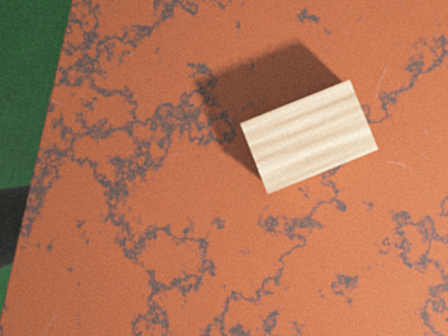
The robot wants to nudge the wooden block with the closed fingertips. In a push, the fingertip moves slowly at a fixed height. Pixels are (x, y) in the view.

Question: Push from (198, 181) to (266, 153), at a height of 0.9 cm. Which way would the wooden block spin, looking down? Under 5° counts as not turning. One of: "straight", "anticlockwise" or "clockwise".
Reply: straight
